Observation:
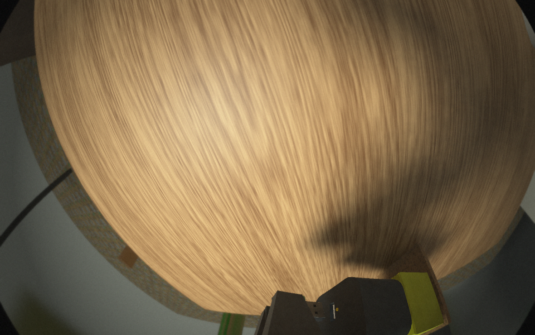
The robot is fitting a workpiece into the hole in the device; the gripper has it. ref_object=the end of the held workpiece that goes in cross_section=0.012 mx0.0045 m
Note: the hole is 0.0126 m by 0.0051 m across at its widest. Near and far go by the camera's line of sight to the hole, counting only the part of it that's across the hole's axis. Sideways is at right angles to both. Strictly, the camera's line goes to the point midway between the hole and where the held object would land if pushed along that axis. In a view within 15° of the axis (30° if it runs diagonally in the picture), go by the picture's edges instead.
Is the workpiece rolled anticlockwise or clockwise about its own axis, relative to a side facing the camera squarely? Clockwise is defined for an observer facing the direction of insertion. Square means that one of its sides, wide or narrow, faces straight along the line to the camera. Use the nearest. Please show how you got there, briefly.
Across its tip, its midline runs from (320, 304) to (323, 319)
Square to the camera, that would run from (323, 302) to (320, 321)
So it's rolled about 35° anticlockwise
So: Anticlockwise

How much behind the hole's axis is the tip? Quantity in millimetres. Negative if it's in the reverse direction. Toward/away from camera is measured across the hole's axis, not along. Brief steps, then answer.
Tip at (321, 311), hole at (332, 311)
Gap along the axis ≈ 7.5 mm
Pushed straight in, it lands at (332, 312)
Its miss has a component of 0.2 px toward the viewer
Scale that way ≈ 0.91 px/mm
Offset = 0.2 / 0.91 = 0.2 mm
So: -0.2

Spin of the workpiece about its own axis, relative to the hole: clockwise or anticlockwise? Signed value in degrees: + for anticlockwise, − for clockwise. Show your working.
Across its tip, its midline runs from (320, 304) to (323, 319)
Matched to the hole, that would run from (321, 302) to (322, 320)
So it's rolled about 17° anticlockwise
So: +17
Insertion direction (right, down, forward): [0.94, 0.33, 0.07]
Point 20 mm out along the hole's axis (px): (303, 310)
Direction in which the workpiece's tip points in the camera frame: [0.94, 0.33, 0.07]
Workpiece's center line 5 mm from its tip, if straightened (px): (314, 311)
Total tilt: 0°
